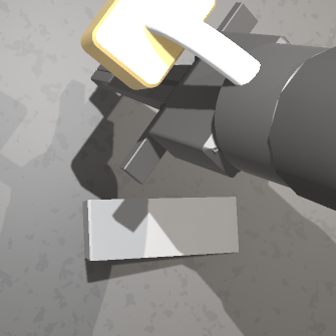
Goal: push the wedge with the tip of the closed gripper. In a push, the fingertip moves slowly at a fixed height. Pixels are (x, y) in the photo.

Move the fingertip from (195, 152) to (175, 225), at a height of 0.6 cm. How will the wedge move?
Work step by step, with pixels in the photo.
In the photo, it goes mostly down.
The center of mass is at (140, 227).
The push's line passes right of the center of mass.
Pushing down, right of the center of mass, turns it clockwise.
Answer: It slides, and turns clockwise by about 30° (seen from above).
